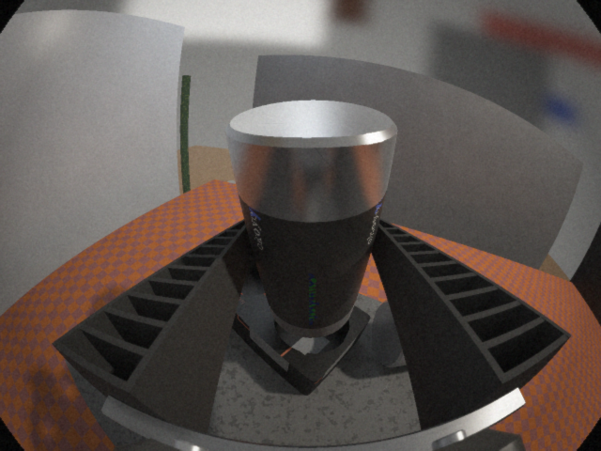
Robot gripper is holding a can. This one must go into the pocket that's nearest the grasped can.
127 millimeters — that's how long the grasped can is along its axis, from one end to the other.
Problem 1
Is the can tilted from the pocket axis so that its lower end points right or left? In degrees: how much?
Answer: right, 6°

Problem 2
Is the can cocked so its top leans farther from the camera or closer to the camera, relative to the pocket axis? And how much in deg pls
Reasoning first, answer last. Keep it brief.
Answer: If it were straight, the can would be seen about 42° from end-on
It's seen about 29° from end-on
Its top leans 42 - 29 = 13° closer to the camera, so its lower end points farther from the camera
So: closer, 13°

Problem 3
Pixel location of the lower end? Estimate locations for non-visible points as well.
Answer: x=311, y=299

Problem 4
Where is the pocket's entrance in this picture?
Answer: x=312, y=320

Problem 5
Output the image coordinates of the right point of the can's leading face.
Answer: x=350, y=306

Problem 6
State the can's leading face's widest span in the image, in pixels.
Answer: 78 px

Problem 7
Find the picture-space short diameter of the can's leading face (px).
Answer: 67 px

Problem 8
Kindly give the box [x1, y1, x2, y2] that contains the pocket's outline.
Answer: [274, 292, 349, 353]

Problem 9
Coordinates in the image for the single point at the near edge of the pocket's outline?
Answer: x=304, y=352

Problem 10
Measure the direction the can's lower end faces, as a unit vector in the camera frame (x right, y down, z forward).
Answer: [0.03, 0.75, 0.66]

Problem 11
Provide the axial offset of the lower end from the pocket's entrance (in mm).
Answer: 25.5 mm

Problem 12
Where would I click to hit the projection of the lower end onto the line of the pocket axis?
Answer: x=317, y=300

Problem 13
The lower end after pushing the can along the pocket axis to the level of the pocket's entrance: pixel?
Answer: x=306, y=319
